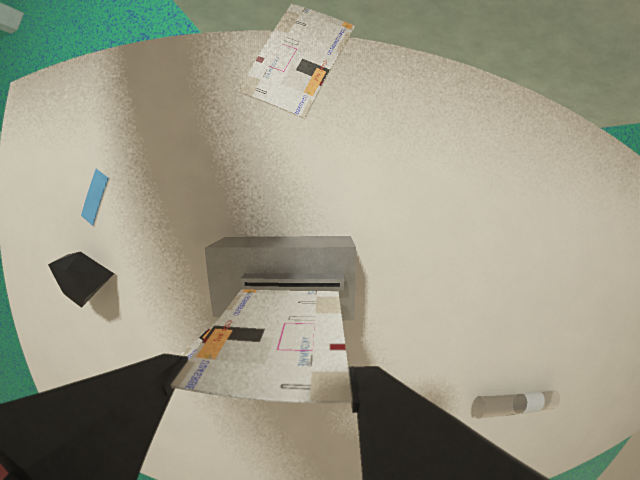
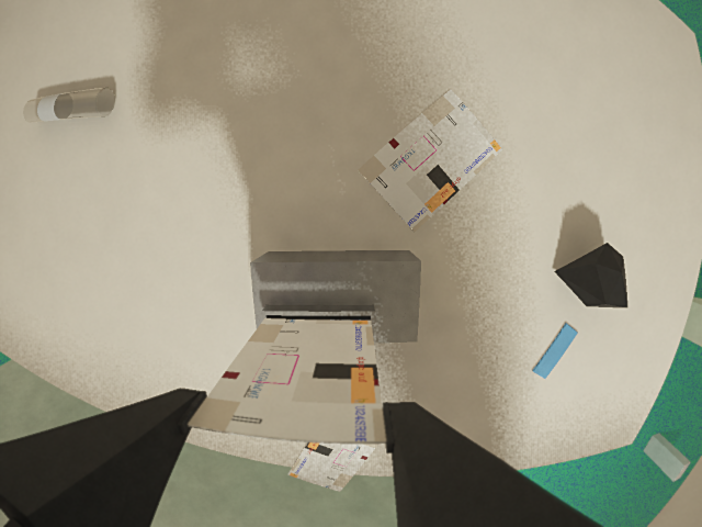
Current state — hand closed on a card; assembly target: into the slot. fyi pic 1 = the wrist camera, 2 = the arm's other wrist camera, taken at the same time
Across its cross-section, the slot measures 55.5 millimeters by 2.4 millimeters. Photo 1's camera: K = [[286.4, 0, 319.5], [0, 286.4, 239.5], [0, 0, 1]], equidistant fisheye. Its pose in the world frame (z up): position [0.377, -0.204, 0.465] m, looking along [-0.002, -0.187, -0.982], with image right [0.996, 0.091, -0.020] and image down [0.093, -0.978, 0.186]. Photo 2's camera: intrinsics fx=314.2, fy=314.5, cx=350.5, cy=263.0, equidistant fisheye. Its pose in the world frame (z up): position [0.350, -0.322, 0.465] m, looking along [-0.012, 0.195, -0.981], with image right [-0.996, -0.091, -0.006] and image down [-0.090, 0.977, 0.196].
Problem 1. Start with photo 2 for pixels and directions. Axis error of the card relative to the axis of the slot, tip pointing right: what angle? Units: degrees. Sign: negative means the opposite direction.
0

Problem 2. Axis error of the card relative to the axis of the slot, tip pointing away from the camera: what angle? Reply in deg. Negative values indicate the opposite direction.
0

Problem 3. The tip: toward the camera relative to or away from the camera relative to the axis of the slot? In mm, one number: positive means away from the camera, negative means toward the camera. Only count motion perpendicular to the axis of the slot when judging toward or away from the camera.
-1.4

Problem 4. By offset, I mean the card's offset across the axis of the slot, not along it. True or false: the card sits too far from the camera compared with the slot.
False
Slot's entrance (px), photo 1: (291, 284)
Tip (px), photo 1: (288, 291)
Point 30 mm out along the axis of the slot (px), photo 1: (284, 306)
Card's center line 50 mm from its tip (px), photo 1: (274, 337)
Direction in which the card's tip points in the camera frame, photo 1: [0.01, -0.19, 0.98]
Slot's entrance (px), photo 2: (317, 317)
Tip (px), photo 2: (316, 320)
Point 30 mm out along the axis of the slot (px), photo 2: (310, 342)
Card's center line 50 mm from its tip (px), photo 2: (300, 371)
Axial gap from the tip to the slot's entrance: 7.2 mm
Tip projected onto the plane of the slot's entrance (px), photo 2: (318, 315)
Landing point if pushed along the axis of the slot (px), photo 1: (290, 286)

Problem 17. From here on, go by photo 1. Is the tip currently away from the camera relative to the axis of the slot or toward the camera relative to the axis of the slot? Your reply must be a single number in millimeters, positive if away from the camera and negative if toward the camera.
+1.4
